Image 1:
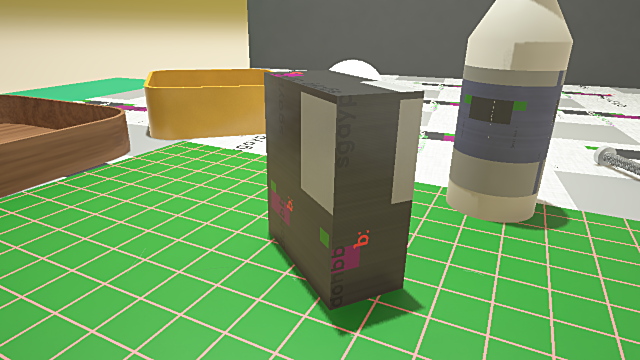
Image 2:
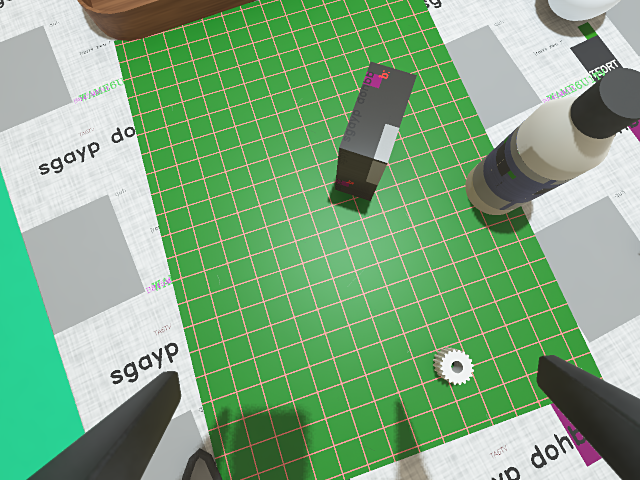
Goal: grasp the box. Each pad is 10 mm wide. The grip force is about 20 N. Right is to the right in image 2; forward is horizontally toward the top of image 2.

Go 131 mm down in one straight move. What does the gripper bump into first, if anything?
Nothing
